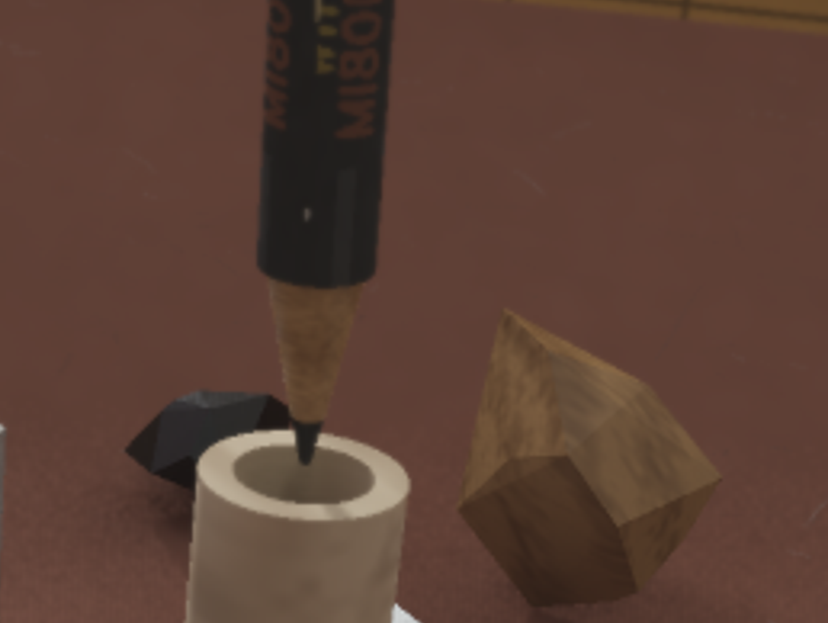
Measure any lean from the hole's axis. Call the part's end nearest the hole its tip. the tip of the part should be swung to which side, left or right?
left
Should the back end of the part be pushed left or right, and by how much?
Right, 2°
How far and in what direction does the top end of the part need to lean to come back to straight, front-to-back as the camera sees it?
2° away from the camera
